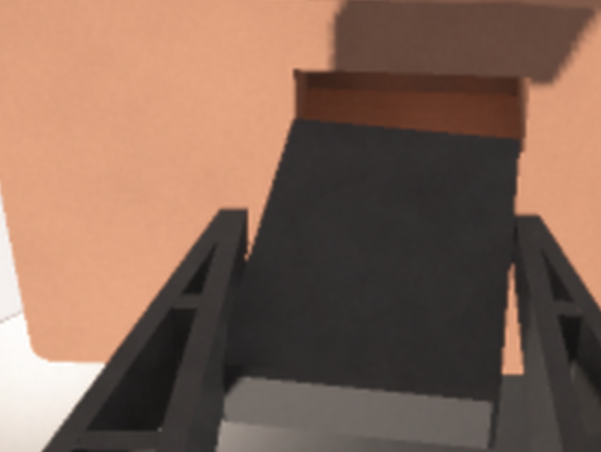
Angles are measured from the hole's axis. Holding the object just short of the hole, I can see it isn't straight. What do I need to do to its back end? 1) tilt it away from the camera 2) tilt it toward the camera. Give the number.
2
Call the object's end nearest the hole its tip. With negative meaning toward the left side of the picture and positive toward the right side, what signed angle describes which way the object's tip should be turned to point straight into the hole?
-5°
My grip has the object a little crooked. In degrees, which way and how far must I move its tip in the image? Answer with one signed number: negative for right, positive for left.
5°
